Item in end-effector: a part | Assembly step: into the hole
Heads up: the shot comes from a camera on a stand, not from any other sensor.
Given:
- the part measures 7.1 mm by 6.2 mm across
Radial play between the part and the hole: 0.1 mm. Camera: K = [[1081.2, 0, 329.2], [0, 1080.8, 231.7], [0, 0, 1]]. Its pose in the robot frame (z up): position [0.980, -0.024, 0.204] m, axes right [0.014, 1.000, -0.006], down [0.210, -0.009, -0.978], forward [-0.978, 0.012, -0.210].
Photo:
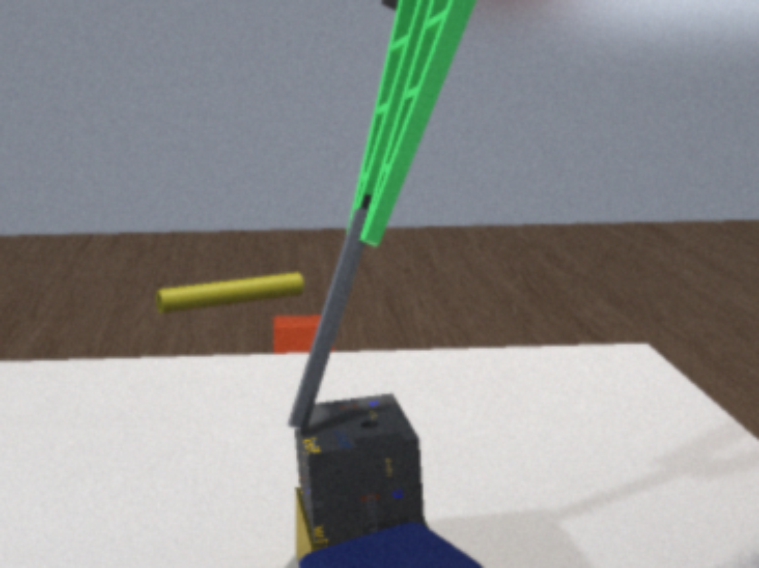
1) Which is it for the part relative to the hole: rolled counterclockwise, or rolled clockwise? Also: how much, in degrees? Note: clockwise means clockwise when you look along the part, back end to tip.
Unclear from this view: somewhere between 9.0 degrees clockwise and 37.0 degrees counterclockwise. A closer look or another angle would help.
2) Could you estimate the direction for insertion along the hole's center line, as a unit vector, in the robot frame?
[-0.01, 0.07, -1.00]
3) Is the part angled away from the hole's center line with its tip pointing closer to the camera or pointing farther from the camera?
Closer
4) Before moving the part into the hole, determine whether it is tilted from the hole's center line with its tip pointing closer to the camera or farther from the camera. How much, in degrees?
Closer, 26.3 degrees
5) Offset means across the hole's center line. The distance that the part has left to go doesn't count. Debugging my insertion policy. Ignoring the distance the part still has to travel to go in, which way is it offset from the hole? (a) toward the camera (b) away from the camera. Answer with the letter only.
a
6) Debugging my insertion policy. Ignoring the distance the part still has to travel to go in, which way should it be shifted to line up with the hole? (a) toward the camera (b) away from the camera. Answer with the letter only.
b
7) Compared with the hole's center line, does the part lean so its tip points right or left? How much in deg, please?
Left, 21.9 degrees
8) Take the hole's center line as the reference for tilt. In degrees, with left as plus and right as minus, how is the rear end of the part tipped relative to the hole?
-21.9°
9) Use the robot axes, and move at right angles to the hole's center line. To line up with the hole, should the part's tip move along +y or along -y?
+y
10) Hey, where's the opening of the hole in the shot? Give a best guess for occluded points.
(370, 424)
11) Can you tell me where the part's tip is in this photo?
(296, 429)
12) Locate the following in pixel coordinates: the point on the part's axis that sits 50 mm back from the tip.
(339, 290)
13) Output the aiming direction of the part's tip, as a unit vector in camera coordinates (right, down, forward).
[-0.30, 0.93, -0.22]
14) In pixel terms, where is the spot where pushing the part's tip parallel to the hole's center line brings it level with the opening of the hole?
(296, 434)
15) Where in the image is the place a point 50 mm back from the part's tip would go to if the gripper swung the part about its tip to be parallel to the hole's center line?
(283, 287)
